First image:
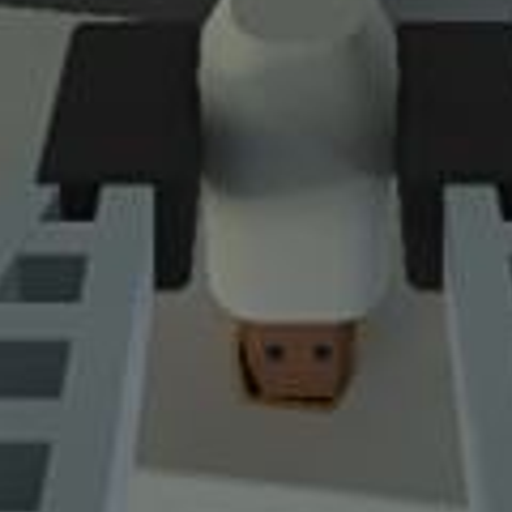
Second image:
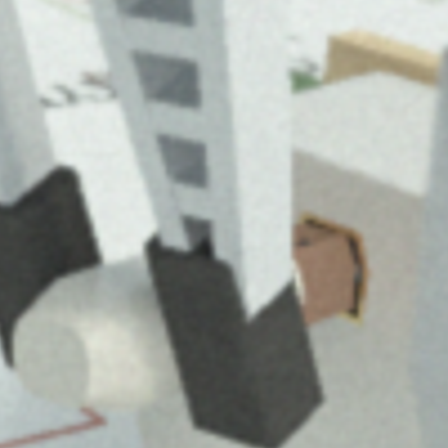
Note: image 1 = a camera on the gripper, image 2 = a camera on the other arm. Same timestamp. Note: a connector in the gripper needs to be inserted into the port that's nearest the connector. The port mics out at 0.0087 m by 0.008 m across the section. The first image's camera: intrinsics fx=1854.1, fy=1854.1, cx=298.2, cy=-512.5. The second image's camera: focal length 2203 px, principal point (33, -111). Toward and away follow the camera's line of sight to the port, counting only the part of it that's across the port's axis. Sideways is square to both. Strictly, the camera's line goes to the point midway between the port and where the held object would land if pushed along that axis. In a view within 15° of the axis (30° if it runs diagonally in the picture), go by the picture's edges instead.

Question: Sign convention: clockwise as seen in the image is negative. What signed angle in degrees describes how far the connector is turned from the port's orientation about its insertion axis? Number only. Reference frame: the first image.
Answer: 8
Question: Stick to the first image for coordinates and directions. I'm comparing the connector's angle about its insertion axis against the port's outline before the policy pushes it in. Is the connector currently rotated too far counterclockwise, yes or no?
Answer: Yes.
